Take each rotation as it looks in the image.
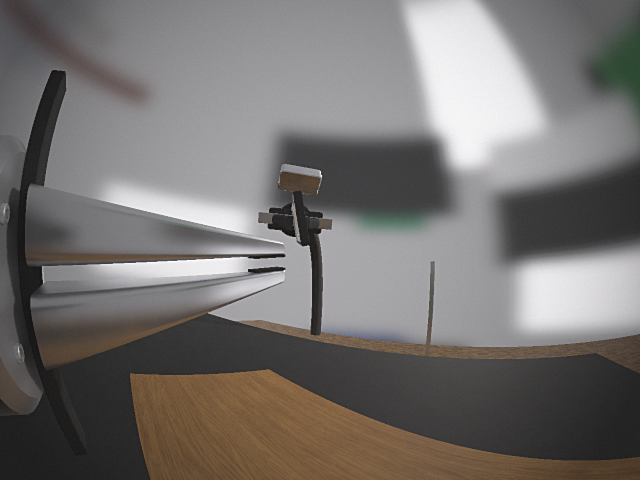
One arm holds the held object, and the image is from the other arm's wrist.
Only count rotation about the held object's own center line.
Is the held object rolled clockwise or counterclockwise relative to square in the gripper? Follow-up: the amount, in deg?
counterclockwise, 15°
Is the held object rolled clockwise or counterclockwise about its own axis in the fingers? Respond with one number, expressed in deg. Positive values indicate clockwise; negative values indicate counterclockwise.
-15
